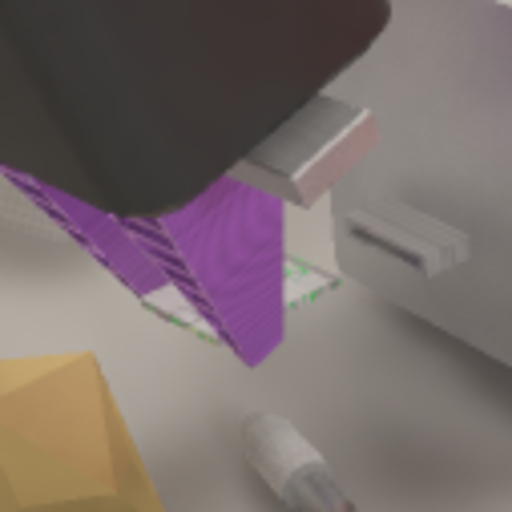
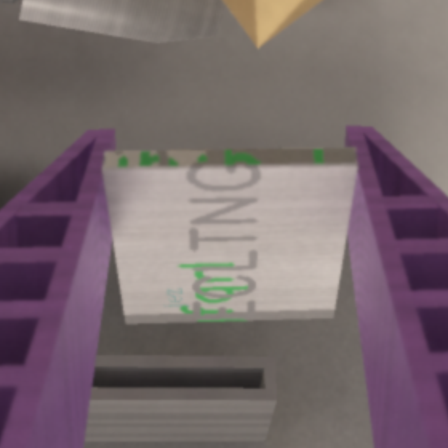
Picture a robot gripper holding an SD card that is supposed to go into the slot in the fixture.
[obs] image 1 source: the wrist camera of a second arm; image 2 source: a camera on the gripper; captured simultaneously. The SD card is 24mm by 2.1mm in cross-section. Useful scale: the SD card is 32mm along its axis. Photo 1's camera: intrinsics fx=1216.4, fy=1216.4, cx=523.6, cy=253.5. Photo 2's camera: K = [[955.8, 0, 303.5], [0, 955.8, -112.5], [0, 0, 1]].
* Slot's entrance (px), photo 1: (384, 245)
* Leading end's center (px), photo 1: (301, 263)
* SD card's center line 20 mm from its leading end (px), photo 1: (227, 299)
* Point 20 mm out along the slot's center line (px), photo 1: (310, 278)
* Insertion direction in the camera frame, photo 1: [0.69, -0.35, 0.63]
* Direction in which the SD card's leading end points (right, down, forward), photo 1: [0.62, -0.35, 0.70]
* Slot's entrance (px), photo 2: (169, 377)
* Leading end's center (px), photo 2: (230, 312)
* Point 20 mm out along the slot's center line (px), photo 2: (179, 299)
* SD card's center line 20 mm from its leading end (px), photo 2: (230, 223)
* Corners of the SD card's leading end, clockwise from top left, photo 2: (127, 306), (331, 301), (333, 318), (125, 324)
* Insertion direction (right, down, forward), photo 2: [-0.14, 0.77, 0.63]
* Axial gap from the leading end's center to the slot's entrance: 17.6 mm
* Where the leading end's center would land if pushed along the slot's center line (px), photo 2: (217, 379)
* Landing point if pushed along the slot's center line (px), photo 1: (366, 235)
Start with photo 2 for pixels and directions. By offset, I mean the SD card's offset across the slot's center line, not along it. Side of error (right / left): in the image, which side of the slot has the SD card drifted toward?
Right
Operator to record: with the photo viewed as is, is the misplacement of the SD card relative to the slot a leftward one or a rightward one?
Rightward
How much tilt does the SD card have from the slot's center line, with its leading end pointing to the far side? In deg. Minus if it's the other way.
2.1
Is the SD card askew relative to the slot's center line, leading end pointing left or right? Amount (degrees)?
Right, 5.0°
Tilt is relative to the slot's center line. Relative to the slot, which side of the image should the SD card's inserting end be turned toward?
Left
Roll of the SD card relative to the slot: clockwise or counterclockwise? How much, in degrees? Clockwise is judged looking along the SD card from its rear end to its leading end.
0.0°
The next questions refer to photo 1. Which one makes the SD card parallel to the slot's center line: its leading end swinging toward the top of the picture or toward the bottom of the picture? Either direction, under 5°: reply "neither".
neither
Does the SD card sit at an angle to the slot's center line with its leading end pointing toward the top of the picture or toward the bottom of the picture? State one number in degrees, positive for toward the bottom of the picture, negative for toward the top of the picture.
-1.7
